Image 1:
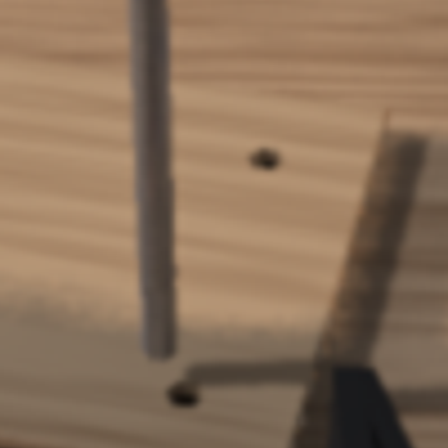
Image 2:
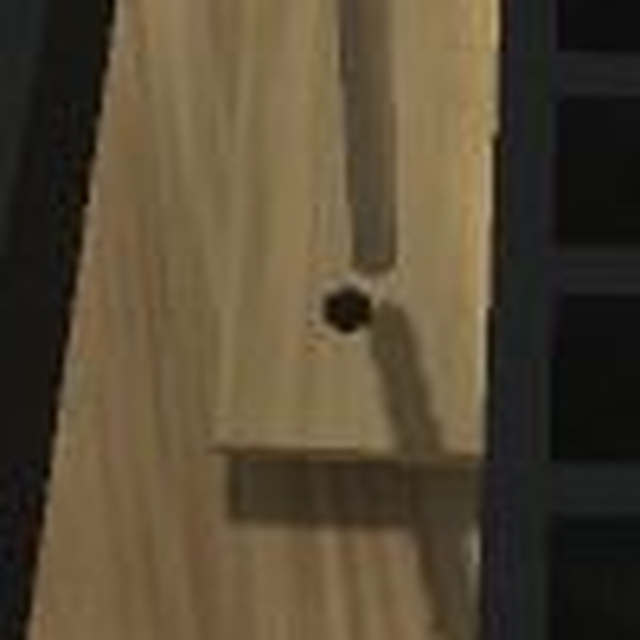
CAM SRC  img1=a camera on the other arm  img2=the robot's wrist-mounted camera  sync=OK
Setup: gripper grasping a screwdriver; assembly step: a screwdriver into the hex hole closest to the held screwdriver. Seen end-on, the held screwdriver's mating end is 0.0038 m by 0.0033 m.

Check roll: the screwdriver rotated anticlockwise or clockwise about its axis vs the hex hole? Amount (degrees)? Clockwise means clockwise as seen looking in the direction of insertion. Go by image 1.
Unclear from this view: somewhere between 15 deg clockwise and 17 deg anticlockwise. I'd look again from closer, or from another side.

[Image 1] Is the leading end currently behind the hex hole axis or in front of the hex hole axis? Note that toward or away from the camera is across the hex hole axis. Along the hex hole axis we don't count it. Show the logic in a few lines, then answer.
Image 1: leading end at (159, 352), hex hole at (185, 394)
Image 2: leading end at (374, 259), hex hole at (347, 309)
Let g be the gap along the axis, d the offset away from image 1's camera, and s the offset to the right in image 1
s ≈ -2.5 mm
In image 1 it looks 4.4 mm out along the axis: 0.71 g + 0.71 d + 0.01 s = 4.4
In image 2 it looks 2.6 mm across the axis (right is positive): 1.0 d + 0.09 s = 2.6
Solving: g = 3.4 mm, d = 2.8 mm
Final answer: behind

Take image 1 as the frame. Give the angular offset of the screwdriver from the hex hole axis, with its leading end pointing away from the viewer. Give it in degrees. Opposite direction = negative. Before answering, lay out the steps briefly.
Leading end at (159, 352)
30 mm back along its center line: (152, 117)
If it were straight, that would be at (153, 121)
The difference has a component of 4.5 px away from the viewer
At about 6.54 px/mm, that's 4.5 / 6.54 = 0.7 mm
Its rear end leans asin(0.7 / 30) = 1° that way, so its leading end points toward the viewer
Final answer: -1
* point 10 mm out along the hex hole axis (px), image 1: (183, 323)
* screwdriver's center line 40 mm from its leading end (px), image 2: (366, 44)
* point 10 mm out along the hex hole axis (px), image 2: (341, 264)
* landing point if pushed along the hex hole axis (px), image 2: (376, 274)
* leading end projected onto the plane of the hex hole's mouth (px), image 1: (160, 375)
